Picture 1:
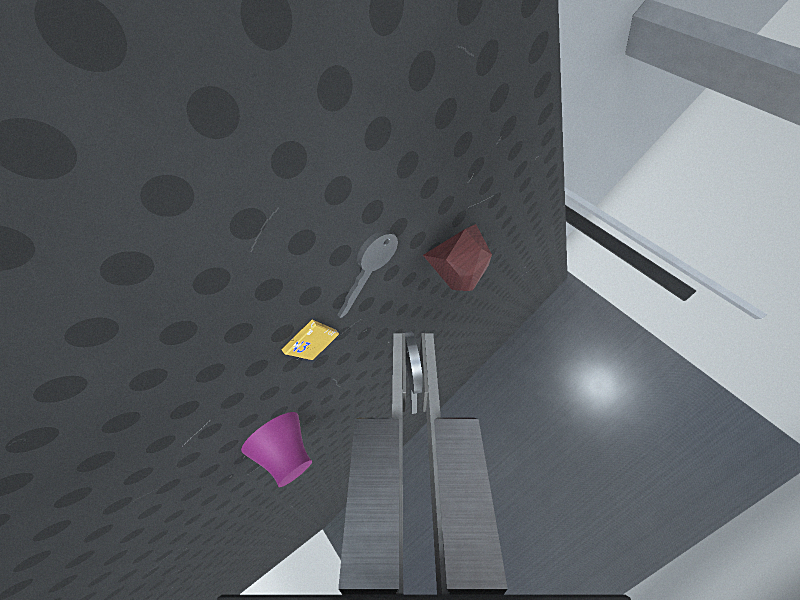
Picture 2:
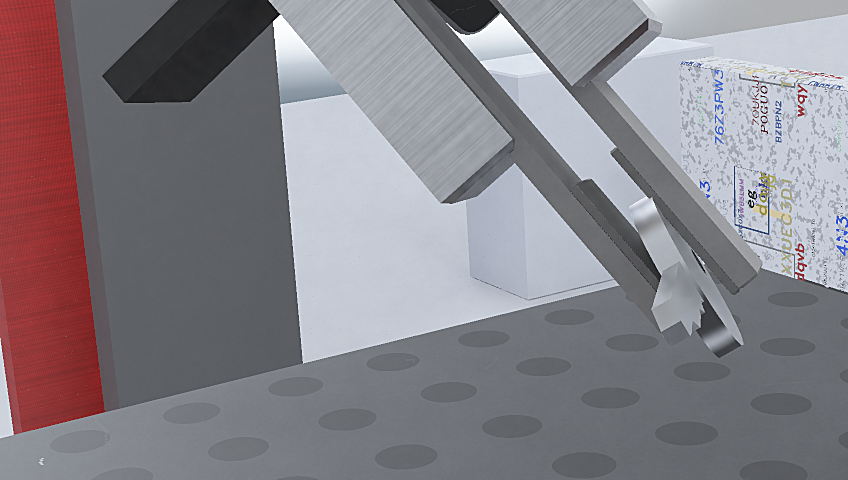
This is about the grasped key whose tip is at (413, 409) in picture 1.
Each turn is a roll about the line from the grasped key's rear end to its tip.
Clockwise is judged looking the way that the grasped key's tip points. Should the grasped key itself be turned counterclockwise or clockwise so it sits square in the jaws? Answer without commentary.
clockwise
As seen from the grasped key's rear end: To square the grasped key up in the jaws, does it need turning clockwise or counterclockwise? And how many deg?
9.9° clockwise
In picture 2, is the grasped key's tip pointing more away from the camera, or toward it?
toward
